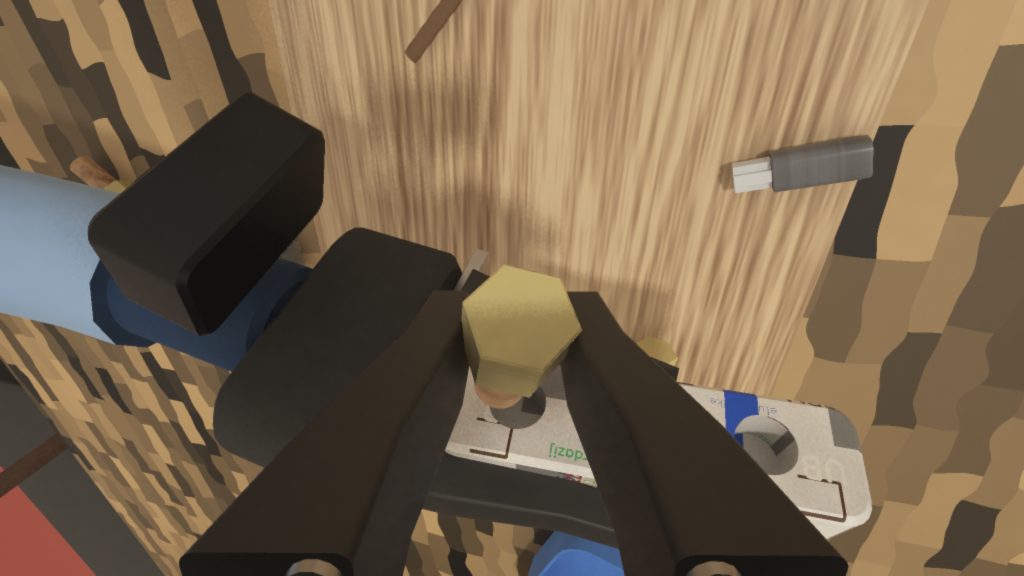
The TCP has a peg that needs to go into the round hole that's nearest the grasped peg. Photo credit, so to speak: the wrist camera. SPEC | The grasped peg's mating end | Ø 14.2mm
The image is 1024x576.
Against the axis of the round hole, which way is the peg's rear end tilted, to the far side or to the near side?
near side
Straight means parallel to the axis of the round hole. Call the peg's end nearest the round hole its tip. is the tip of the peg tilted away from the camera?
yes
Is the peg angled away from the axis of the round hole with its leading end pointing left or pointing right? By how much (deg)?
left, 8°
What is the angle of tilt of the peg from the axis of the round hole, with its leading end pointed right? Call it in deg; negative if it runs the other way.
-8
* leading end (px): [499, 382]
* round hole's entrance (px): [517, 401]
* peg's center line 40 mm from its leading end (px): [518, 326]
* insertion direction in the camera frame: [0.02, 0.59, 0.81]
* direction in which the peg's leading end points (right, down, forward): [-0.13, 0.44, 0.89]
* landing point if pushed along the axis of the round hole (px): [502, 402]
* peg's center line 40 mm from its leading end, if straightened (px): [490, 297]
